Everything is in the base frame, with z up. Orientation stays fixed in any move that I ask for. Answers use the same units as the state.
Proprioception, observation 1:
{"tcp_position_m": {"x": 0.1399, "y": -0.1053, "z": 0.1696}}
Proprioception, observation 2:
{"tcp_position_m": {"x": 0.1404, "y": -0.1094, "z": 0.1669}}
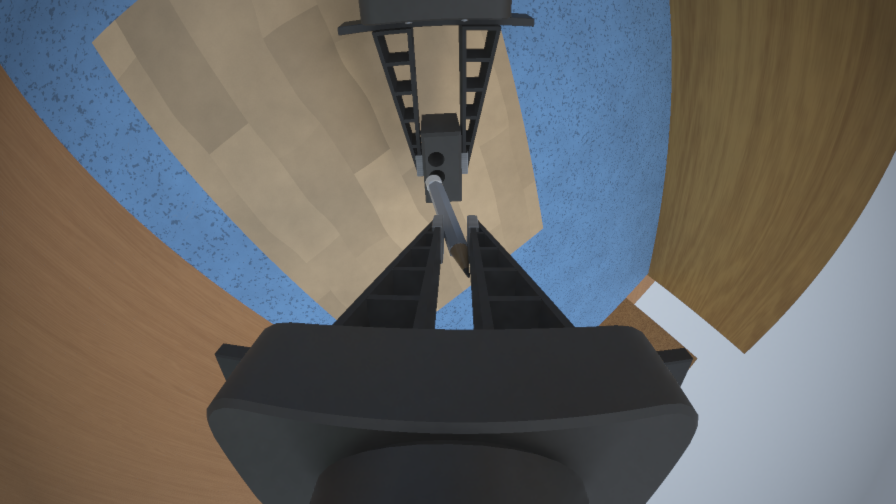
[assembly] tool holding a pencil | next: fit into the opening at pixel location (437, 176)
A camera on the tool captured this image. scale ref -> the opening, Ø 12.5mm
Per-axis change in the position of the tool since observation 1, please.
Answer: {"x": 0.0005, "y": -0.0041, "z": -0.0027}
